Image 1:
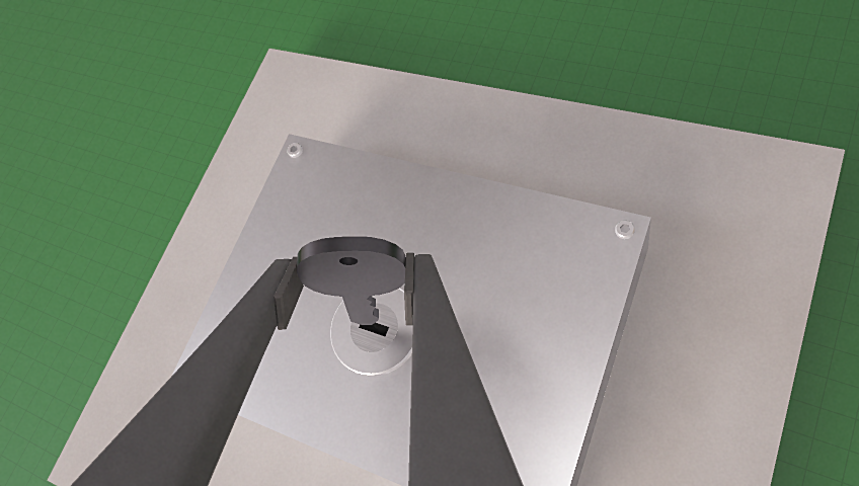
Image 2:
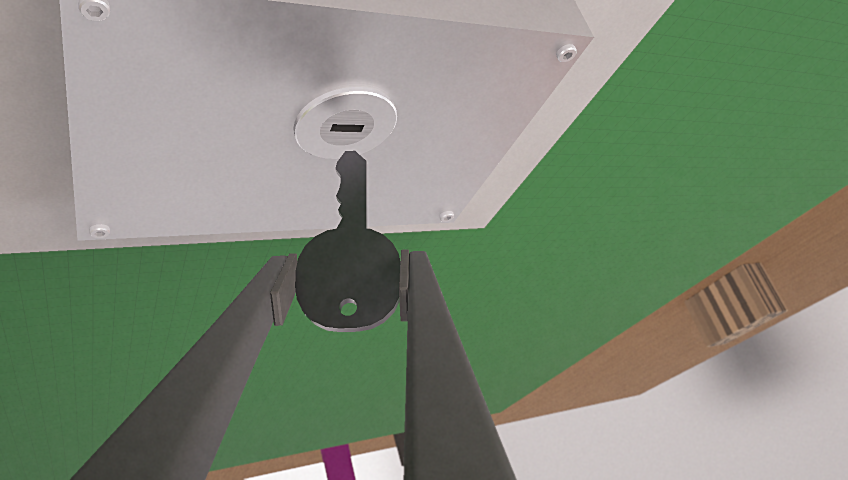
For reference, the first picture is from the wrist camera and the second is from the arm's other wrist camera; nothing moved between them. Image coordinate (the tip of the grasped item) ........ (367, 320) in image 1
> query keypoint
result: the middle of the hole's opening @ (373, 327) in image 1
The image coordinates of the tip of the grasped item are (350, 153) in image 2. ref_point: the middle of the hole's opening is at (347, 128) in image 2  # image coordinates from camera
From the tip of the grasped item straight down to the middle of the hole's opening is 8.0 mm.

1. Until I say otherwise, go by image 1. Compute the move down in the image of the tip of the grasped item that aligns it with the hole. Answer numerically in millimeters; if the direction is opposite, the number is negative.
-0.3
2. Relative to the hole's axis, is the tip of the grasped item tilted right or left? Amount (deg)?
left, 14°
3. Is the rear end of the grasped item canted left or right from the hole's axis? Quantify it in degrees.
right, 14°
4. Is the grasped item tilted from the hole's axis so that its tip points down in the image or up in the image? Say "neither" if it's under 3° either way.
down
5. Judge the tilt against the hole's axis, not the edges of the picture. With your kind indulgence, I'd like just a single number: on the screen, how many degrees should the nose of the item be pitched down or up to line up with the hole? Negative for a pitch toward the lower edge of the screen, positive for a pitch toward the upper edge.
+5°
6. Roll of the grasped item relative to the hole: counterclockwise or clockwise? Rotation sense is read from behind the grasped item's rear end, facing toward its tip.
counterclockwise
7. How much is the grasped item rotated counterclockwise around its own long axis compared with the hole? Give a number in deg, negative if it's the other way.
24
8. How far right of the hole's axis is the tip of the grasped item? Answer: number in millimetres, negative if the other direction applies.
0.9
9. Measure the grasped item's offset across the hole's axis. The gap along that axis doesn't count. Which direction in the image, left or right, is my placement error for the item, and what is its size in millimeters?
Right, 0.9 mm
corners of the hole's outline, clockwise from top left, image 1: (362, 318), (389, 327), (385, 336), (358, 327)
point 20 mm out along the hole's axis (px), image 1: (347, 307)
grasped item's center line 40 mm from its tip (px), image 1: (348, 254)
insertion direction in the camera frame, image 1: [0.26, 0.37, 0.89]
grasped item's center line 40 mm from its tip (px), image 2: (348, 308)
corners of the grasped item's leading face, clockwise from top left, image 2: (345, 151), (355, 150), (356, 155), (346, 155)
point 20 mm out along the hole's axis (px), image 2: (365, 192)
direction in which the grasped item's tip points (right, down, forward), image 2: [-0.03, -0.93, 0.37]
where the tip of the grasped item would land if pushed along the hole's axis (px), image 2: (343, 128)
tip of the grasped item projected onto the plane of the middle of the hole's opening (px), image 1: (376, 328)
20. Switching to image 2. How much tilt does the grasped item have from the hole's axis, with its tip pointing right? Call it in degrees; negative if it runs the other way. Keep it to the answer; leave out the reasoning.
14
